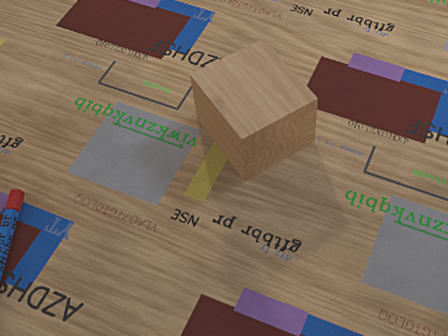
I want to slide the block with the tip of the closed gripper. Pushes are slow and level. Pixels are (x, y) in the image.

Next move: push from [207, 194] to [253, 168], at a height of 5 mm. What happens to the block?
It slides, and turns counterclockwise by about 20° (seen from above).

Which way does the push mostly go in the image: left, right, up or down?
right
